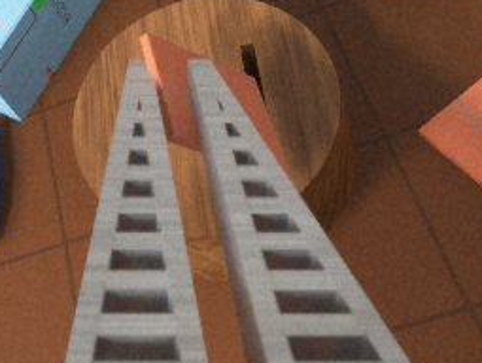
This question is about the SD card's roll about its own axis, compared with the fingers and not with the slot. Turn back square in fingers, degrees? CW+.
+12.7°
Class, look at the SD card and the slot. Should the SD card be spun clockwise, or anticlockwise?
clockwise
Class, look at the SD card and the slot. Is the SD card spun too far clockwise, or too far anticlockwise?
anticlockwise
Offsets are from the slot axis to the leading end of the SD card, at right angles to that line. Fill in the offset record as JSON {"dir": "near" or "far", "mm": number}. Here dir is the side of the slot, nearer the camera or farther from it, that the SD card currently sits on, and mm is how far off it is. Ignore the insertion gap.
{"dir": "near", "mm": 11}
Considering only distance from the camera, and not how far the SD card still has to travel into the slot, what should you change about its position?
Move it farther from the camera
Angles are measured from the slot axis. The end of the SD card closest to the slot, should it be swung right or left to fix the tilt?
It should be swung left.
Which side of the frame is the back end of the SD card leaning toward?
Left
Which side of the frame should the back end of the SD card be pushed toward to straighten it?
Right
